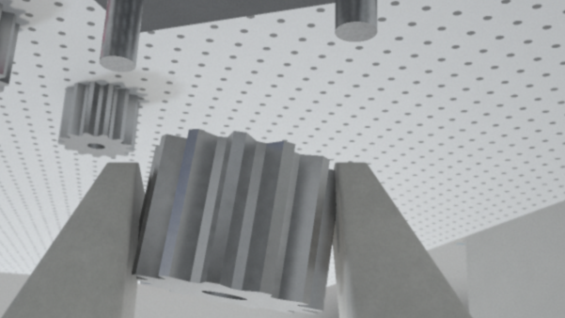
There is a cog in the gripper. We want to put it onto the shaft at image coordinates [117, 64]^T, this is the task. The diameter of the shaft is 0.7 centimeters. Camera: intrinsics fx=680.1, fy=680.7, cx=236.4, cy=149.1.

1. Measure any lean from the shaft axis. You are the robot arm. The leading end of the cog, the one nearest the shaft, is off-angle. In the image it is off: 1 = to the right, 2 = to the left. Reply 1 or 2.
1

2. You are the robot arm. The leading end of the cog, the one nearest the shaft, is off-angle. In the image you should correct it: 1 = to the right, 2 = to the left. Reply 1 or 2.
2

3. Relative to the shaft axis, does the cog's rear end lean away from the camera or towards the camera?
Away

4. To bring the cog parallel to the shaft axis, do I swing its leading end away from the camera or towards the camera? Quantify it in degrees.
2° away

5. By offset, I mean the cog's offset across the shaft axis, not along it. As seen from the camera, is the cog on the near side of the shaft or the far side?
near
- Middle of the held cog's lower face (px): [247, 163]
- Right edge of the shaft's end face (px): [136, 66]
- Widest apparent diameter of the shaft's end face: 37 px
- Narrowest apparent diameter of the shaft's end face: 15 px
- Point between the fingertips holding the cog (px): [236, 179]
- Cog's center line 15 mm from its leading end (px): [232, 251]
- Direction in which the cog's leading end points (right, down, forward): [0.17, -0.94, 0.29]
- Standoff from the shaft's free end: 21.3 mm
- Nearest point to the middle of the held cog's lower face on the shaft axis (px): [104, 170]
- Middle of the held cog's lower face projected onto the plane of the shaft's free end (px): [254, 48]
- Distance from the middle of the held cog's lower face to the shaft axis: 27.6 mm
